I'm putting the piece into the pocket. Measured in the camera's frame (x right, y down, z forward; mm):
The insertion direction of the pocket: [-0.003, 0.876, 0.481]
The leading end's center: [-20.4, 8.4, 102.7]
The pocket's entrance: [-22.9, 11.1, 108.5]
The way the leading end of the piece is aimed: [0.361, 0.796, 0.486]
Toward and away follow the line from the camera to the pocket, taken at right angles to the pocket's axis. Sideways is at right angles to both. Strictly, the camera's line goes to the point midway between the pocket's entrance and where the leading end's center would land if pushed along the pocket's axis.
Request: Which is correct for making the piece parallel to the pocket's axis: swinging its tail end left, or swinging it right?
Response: Right
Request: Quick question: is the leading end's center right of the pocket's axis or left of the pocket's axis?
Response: Right
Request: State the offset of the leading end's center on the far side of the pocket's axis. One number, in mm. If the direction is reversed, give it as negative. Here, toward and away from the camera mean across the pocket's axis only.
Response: -4.2
